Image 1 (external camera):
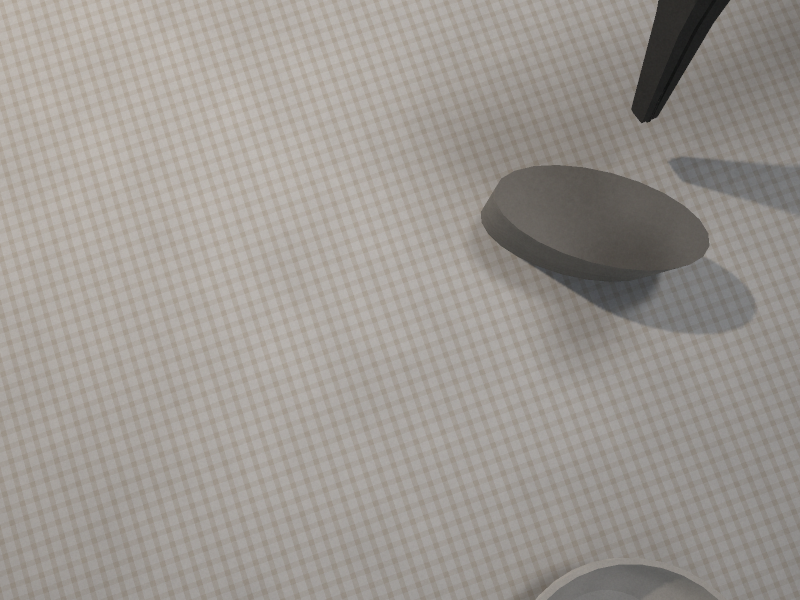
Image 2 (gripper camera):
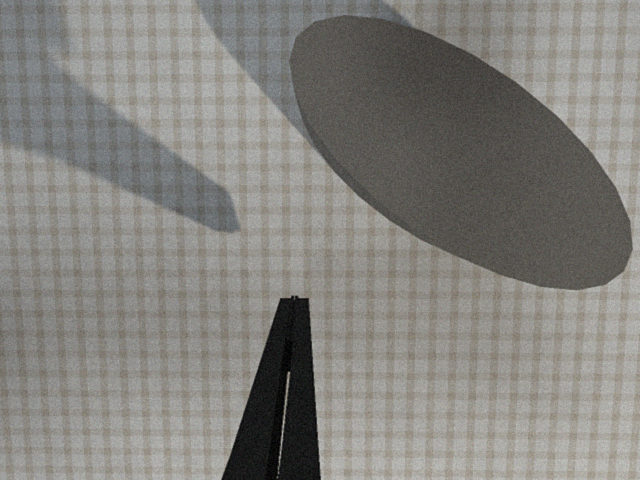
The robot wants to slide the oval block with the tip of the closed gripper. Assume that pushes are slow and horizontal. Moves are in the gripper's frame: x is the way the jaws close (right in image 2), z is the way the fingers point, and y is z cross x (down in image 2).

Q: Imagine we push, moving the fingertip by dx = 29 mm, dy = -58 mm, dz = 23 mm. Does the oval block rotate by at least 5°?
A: Yes.

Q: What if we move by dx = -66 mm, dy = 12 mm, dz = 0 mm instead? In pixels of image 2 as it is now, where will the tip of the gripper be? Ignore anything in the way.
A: [104, 338]
